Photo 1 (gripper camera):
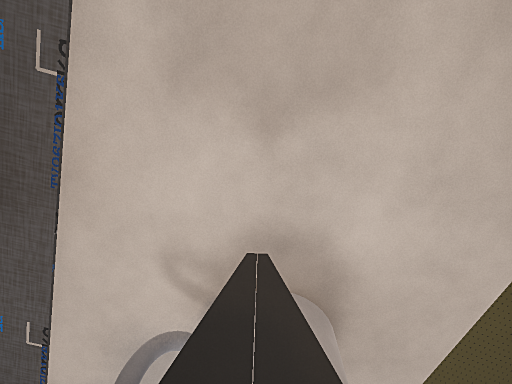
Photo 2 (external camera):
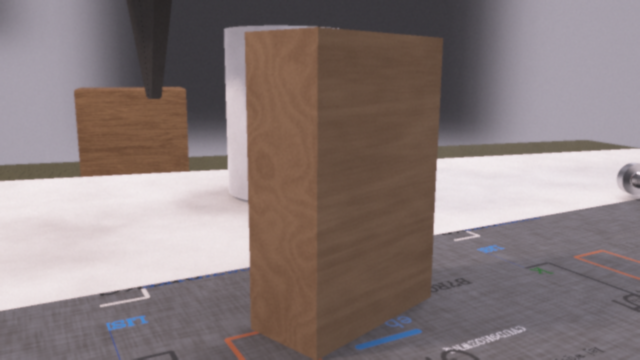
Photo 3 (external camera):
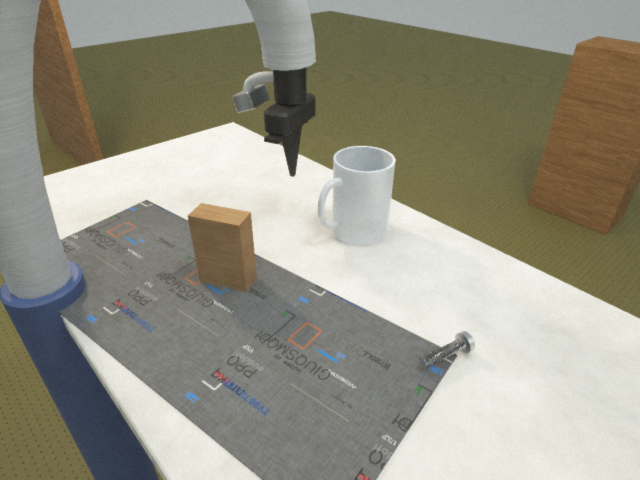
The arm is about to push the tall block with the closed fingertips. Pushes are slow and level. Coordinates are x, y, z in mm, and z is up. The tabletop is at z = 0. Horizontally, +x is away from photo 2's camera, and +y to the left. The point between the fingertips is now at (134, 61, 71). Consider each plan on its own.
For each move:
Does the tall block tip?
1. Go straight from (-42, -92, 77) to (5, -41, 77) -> Yes
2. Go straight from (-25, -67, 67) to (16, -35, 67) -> Yes
